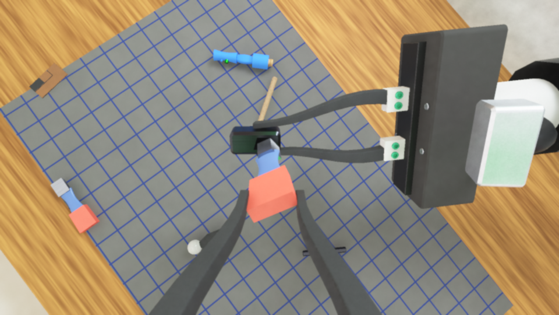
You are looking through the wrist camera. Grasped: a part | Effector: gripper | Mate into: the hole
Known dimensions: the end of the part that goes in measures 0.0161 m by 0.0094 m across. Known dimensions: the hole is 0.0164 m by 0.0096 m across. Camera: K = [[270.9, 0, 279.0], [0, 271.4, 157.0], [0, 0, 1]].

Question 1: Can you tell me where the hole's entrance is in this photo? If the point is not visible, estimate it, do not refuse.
(264, 143)

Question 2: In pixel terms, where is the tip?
(266, 146)

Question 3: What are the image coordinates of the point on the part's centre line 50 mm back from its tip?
(270, 180)

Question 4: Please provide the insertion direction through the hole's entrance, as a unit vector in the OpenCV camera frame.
[-0.03, -0.36, 0.93]

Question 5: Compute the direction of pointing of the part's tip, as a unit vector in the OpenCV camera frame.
[-0.08, -0.43, 0.90]

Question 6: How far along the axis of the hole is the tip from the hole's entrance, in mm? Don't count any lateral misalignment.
5 mm

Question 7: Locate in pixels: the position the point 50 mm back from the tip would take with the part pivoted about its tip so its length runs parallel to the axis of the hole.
(265, 175)

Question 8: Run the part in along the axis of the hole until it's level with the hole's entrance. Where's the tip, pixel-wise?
(266, 143)

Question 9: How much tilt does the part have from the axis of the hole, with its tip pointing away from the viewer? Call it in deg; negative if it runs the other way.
-4

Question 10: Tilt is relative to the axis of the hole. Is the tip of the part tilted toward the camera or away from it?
toward

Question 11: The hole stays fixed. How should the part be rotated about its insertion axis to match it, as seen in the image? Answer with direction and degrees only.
clockwise 24 degrees

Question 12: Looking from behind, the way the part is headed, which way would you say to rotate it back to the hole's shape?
Clockwise.
